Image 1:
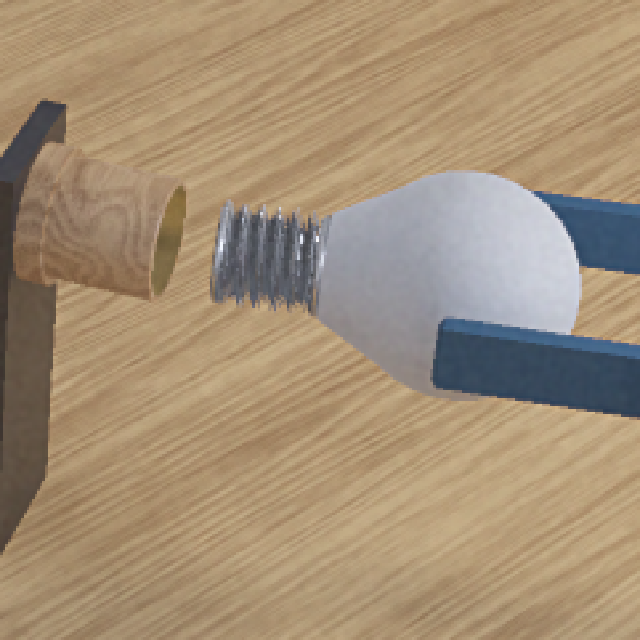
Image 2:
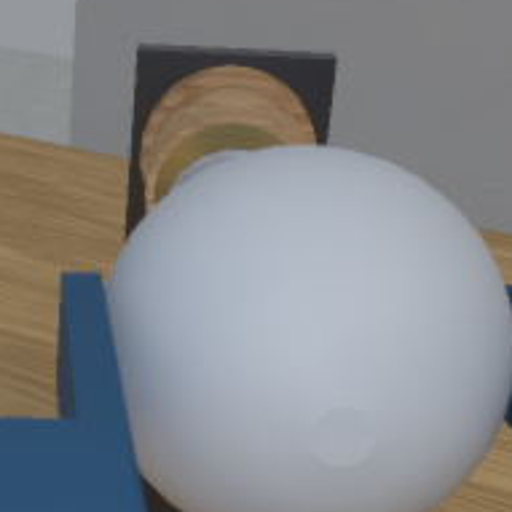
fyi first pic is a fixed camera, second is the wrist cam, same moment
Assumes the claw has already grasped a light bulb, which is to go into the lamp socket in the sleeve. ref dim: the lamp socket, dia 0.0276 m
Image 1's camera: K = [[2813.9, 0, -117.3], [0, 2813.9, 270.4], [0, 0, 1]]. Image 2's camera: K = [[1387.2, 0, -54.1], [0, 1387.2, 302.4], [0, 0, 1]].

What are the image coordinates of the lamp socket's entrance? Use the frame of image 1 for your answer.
[169, 240]
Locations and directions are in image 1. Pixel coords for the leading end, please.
[218, 251]
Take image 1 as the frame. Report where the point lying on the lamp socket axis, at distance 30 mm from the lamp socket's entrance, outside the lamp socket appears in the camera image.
[289, 267]
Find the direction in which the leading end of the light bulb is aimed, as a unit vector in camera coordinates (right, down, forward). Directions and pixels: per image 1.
[-0.97, -0.14, 0.20]
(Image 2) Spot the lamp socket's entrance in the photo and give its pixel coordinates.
[229, 197]
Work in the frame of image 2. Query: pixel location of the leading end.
[232, 218]
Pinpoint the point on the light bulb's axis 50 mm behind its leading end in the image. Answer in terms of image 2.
[286, 324]
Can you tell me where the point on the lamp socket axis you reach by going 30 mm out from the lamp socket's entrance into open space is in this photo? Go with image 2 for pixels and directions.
[232, 250]
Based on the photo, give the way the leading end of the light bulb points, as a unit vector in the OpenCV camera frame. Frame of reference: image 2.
[0.04, -0.36, 0.93]
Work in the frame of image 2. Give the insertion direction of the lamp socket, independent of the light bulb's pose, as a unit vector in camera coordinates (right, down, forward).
[0.17, -0.36, 0.92]
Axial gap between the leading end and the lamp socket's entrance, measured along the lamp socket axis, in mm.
12.2 mm
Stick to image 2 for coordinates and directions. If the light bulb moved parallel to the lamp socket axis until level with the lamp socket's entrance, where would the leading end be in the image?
[231, 198]
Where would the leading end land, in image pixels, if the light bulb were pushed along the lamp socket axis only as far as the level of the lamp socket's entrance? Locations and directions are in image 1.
[169, 240]
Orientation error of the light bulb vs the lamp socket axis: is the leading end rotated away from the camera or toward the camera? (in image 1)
toward
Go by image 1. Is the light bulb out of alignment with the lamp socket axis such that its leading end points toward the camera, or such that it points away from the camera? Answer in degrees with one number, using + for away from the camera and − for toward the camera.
-6
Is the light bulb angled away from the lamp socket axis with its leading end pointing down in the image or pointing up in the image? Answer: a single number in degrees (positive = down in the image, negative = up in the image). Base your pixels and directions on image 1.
+5
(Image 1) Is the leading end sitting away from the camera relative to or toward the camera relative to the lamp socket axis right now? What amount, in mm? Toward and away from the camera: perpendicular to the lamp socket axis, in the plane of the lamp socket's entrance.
away, 0.4 mm
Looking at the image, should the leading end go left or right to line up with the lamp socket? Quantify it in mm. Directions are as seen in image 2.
left, 0.3 mm
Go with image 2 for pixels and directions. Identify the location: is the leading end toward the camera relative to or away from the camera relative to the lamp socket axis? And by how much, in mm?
away, 0.2 mm
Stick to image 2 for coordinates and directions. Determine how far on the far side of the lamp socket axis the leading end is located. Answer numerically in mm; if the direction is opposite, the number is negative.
+0.2
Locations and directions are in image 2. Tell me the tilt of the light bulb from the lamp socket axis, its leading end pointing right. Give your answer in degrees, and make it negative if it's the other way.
-8
